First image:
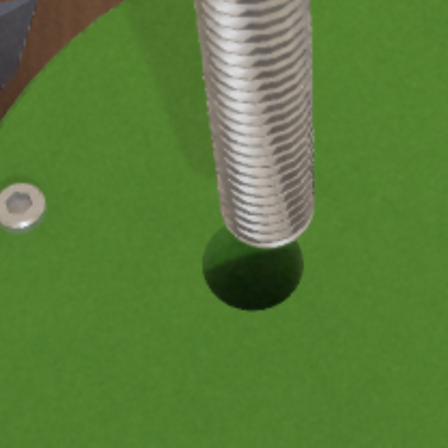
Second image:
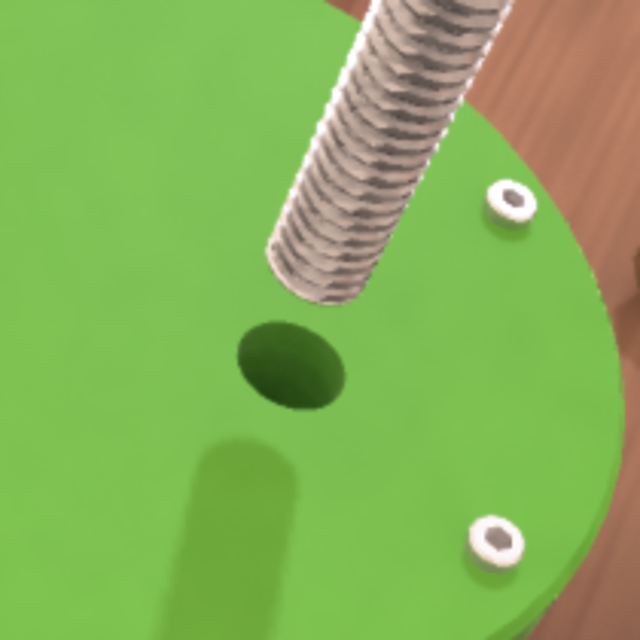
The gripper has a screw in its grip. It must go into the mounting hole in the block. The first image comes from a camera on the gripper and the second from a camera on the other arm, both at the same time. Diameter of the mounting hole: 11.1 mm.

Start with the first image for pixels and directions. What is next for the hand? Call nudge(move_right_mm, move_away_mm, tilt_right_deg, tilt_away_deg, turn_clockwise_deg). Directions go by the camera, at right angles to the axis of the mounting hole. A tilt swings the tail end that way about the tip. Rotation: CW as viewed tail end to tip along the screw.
nudge(-1.5, 0.0, 3, 0, 0)
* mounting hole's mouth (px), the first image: (252, 263)
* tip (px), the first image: (267, 207)
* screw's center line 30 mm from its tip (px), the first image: (254, 28)
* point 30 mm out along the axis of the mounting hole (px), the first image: (253, 105)
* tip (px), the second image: (315, 267)
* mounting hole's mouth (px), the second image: (291, 365)
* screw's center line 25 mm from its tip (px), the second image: (423, 42)
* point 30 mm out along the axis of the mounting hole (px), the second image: (397, 113)
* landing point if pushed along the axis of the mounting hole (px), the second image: (278, 356)
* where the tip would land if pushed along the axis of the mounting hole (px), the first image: (266, 263)
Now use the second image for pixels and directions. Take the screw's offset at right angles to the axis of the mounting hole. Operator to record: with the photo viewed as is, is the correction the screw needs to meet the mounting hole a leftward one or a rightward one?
Rightward
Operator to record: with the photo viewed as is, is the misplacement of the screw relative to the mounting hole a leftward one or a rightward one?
Leftward
